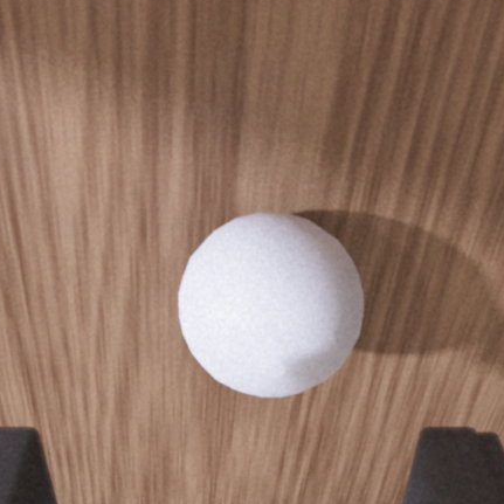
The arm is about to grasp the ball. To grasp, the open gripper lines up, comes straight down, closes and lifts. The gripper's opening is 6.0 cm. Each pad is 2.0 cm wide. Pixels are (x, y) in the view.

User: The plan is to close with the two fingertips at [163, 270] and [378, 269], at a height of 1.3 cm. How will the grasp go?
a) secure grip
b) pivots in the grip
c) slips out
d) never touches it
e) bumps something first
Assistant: a
